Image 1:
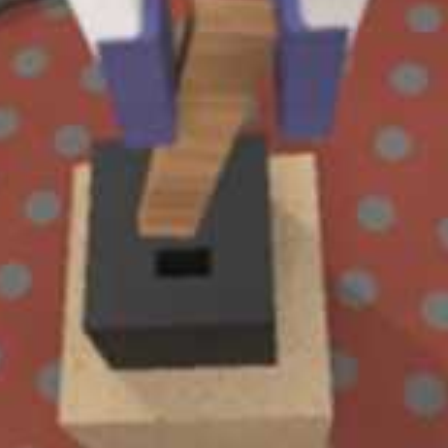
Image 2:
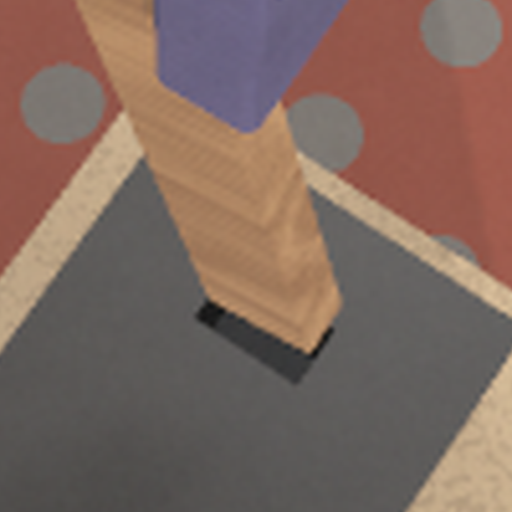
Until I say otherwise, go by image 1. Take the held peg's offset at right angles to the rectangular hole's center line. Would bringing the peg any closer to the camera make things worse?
No
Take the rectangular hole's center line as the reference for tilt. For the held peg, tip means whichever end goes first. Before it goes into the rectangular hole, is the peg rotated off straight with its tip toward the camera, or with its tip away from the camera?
It's rotated with its tip away from the camera.
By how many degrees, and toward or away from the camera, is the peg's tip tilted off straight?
6 degrees, away from the camera.
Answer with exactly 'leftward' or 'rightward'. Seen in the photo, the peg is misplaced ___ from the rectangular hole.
leftward
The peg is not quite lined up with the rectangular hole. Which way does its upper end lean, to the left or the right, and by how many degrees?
To the right, 13°
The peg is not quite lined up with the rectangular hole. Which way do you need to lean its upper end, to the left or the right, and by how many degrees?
To the left, 13°
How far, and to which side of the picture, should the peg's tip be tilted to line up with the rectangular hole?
13° to the right
